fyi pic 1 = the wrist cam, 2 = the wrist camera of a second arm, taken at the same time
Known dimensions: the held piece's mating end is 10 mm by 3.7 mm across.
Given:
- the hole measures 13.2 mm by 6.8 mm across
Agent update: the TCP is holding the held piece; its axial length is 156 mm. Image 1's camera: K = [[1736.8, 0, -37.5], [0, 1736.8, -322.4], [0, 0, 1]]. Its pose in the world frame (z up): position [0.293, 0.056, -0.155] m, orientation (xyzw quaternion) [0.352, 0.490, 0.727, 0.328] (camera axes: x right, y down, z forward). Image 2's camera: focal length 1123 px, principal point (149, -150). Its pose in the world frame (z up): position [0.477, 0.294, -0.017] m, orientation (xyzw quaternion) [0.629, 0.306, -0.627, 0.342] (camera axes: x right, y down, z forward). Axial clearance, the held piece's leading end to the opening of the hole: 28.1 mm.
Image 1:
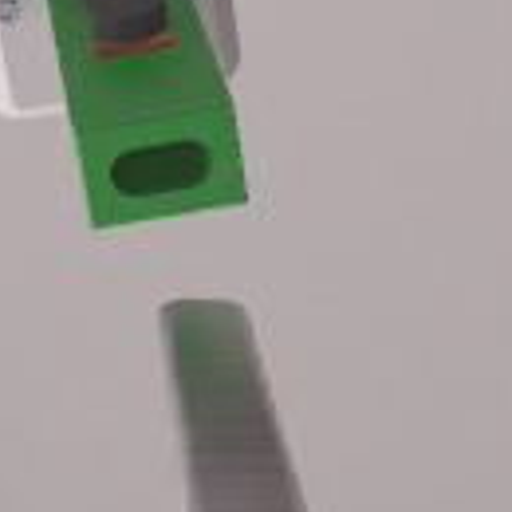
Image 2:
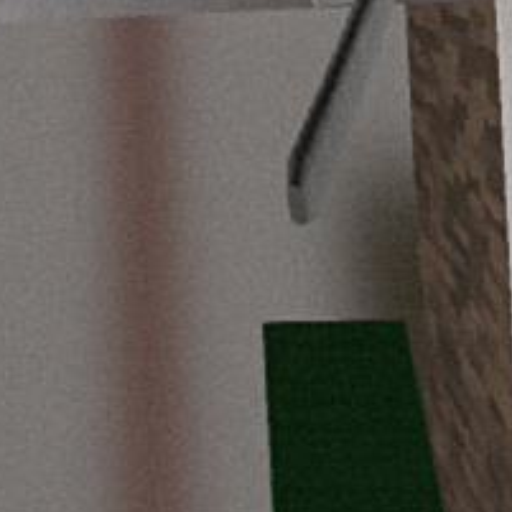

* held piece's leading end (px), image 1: (200, 308)
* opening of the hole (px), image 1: (161, 168)
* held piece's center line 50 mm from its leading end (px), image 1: (237, 482)
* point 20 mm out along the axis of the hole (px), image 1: (186, 255)
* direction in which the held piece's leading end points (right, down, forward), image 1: [0.08, 0.07, 0.99]
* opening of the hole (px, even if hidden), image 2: (333, 390)
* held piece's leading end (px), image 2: (296, 205)
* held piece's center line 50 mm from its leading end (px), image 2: (369, 18)
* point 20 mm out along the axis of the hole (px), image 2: (316, 251)
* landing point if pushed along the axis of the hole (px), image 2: (316, 390)
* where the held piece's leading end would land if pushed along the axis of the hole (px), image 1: (163, 180)

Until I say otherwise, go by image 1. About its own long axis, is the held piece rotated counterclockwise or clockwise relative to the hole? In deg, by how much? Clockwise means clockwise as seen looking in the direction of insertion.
clockwise, 9°

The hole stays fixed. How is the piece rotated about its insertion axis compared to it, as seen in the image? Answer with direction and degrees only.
clockwise 9 degrees

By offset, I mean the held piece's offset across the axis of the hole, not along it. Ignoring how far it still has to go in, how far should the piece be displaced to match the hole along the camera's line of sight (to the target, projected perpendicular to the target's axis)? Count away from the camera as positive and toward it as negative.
-2 mm

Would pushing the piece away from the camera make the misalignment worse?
Yes

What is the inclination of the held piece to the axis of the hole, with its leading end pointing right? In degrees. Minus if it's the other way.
1

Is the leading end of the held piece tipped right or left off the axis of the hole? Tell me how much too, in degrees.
right, 1°

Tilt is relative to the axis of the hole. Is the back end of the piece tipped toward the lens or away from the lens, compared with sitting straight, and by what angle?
Toward the lens, 18°

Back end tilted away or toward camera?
toward
